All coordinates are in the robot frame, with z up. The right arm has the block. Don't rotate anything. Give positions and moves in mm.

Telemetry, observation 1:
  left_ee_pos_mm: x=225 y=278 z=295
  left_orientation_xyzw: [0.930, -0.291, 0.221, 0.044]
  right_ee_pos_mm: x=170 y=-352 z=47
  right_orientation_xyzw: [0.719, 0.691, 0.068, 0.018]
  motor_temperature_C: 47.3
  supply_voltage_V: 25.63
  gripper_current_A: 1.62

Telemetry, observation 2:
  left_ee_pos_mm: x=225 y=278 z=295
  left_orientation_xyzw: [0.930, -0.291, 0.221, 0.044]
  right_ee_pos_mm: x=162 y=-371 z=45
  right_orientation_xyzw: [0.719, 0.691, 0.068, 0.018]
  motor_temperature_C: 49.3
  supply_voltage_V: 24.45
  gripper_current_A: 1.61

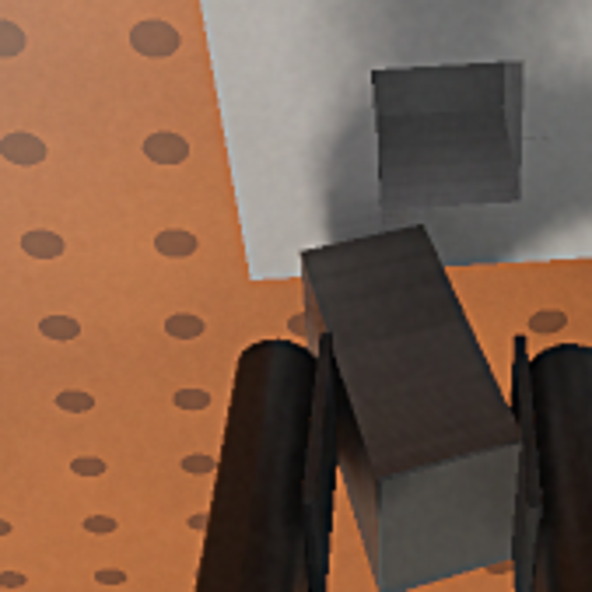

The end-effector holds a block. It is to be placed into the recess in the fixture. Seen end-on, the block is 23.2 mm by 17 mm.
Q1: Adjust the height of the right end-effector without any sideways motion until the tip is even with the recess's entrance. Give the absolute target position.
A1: x=162 y=-371 z=40
